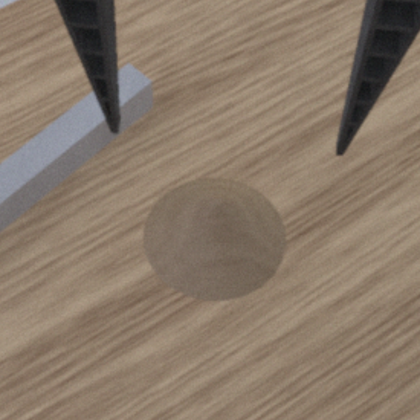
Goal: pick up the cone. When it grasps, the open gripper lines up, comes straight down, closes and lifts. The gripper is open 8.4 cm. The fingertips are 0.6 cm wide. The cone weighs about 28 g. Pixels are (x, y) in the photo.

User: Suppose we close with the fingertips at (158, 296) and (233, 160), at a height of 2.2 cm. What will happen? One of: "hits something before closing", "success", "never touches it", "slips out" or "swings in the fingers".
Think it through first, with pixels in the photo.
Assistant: Way in: clear.
The fingers overlap it by 1.1 cm from their tips.
They meet a corner or a slope.
That's too steep for friction to hold.
Answer: slips out
